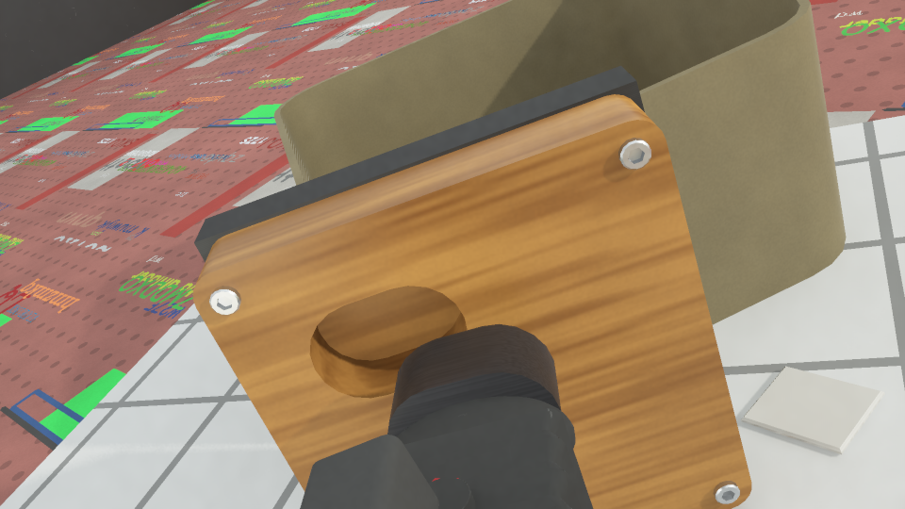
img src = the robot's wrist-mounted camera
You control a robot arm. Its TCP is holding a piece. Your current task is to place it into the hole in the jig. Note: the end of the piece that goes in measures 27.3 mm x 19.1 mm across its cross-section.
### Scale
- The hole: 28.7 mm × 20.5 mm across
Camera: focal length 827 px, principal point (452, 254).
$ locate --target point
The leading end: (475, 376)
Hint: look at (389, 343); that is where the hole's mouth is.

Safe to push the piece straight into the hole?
Not yet. Tilt the piece's back end 6° to the right and 2° away from the viewer, pivoting on its leading end. Shift the piece 14.5 mm to the left and 2.1 mm toward the viewer. Then push it straight in.
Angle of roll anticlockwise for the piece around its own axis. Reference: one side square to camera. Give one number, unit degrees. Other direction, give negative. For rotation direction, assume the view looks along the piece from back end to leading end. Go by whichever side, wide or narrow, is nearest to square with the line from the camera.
19
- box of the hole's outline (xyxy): [310, 286, 466, 397]
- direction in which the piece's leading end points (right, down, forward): [0.04, -0.42, 0.91]
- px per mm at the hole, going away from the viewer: 4.7
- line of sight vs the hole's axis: 33°
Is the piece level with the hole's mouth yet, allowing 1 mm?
no
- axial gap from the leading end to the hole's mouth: 9.6 mm
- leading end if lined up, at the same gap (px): (389, 374)
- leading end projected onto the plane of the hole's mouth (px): (470, 346)
